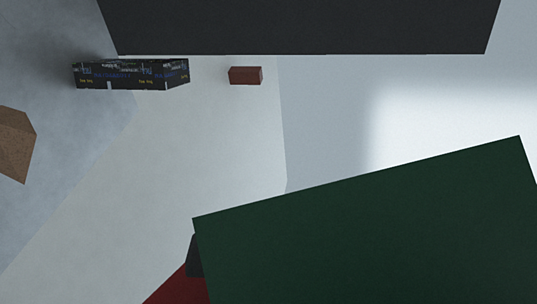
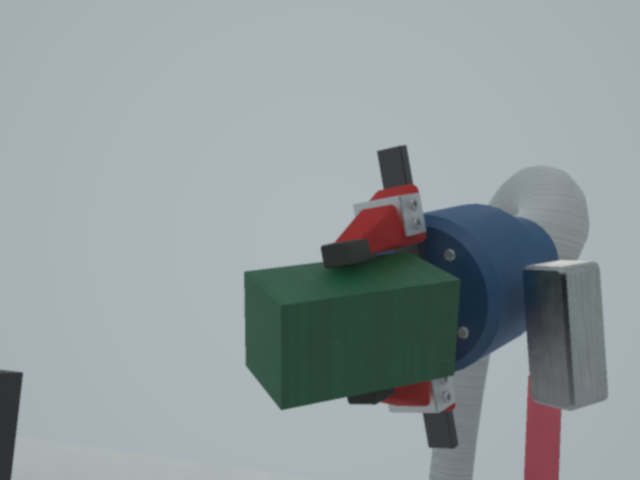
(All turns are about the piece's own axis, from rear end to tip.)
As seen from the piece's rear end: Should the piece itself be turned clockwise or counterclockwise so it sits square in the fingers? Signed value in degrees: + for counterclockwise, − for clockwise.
-17
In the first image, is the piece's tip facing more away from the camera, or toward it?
Away
